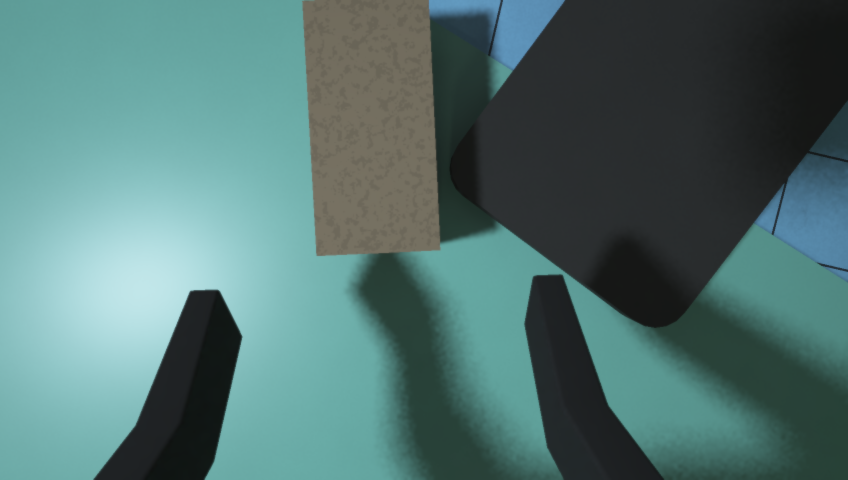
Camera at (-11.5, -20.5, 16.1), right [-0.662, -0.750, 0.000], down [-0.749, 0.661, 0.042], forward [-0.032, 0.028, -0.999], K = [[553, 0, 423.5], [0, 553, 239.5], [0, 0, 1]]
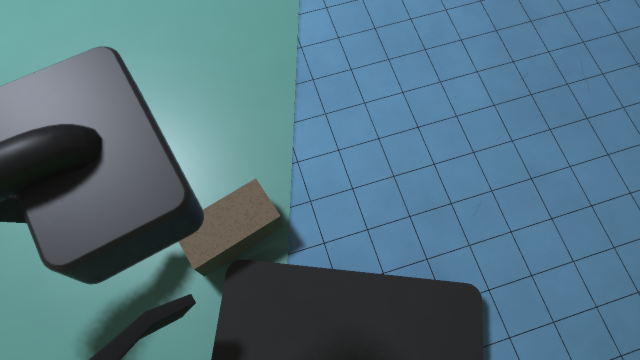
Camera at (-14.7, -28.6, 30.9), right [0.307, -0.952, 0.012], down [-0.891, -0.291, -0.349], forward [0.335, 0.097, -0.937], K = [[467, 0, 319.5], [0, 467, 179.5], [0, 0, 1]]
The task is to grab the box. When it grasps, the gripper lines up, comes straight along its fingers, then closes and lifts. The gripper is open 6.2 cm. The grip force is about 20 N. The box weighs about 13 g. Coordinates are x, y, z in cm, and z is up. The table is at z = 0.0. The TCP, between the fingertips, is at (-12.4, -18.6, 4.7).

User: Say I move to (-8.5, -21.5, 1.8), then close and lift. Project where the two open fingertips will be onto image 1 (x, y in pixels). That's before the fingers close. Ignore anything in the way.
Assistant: (252, 106) and (494, 95)

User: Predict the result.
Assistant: It's held firmly, and lifts cleanly.

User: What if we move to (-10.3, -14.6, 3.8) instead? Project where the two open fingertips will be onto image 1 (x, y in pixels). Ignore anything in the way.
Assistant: (54, 356) and (329, 344)

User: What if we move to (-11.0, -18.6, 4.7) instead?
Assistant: (188, 263) and (485, 250)

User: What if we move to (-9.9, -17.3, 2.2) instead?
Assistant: (162, 259) and (407, 248)

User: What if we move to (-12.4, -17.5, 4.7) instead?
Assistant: (193, 349) and (488, 336)

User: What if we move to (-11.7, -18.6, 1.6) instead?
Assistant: (253, 274) and (489, 264)
